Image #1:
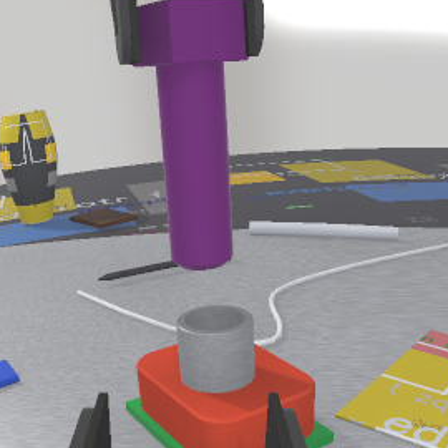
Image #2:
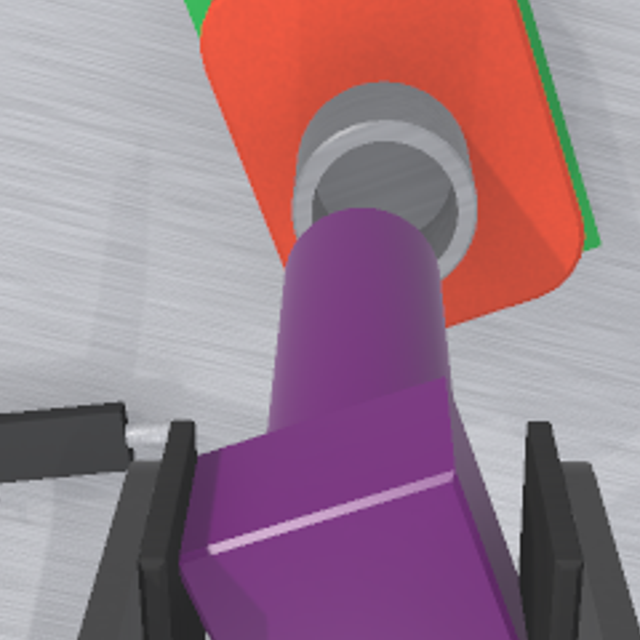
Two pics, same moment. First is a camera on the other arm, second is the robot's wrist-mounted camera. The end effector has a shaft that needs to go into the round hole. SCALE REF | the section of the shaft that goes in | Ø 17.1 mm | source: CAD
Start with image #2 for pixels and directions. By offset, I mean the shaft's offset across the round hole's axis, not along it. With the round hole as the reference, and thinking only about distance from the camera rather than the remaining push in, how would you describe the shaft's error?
Further from the camera than the target
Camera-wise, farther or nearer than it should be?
Farther
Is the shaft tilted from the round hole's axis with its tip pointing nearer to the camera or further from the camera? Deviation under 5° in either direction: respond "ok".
ok
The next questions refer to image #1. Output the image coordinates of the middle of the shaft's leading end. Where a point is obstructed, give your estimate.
(202, 262)
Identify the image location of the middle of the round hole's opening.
(214, 318)
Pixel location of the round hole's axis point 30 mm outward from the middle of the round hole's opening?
(208, 217)
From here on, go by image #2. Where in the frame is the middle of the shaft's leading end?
(362, 275)
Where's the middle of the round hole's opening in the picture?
(384, 213)
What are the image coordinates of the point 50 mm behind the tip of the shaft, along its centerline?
(361, 496)
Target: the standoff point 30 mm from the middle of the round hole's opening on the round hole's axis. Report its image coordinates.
(388, 306)
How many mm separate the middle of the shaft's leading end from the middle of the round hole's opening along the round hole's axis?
18 mm
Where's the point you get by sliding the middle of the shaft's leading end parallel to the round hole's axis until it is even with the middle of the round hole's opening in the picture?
(362, 223)
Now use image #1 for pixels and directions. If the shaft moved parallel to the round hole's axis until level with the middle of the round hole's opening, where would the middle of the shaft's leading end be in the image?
(206, 321)
